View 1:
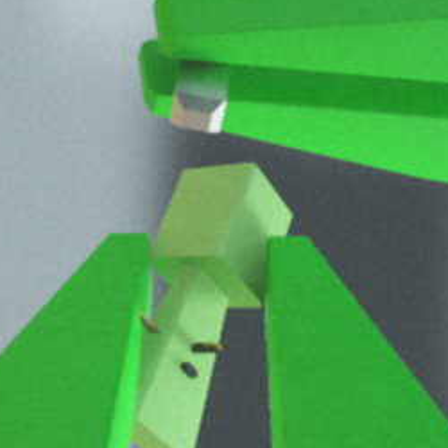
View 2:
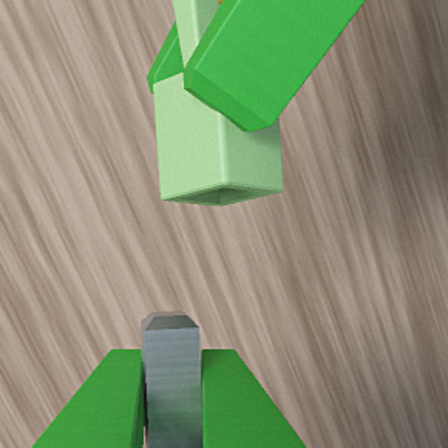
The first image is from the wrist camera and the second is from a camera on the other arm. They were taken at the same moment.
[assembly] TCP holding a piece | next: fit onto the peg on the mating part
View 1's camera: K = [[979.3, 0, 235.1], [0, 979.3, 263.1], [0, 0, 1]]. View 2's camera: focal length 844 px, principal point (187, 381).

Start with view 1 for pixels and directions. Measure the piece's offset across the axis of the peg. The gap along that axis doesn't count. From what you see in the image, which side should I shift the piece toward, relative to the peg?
The left

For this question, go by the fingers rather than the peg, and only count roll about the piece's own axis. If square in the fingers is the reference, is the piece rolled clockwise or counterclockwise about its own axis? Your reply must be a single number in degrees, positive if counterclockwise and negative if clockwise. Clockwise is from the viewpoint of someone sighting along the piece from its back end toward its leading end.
31

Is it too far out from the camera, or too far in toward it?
Too far in toward the camera, 7.0 mm.

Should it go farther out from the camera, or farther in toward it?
Farther out from the camera, 7.0 mm.
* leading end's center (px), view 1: (238, 192)
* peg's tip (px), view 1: (196, 120)
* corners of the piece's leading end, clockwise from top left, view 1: (181, 168), (254, 160), (294, 215), (223, 220)
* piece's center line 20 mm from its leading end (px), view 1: (195, 307)
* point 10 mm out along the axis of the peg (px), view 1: (188, 171)
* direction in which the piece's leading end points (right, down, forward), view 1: [0.29, -0.82, 0.49]
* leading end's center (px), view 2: (222, 196)
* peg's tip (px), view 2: (168, 313)
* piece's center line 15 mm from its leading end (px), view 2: (215, 88)
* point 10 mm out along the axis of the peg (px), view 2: (166, 247)
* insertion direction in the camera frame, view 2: [0.03, 0.97, 0.23]
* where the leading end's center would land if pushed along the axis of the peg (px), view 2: (225, 318)
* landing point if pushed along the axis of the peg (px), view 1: (249, 100)
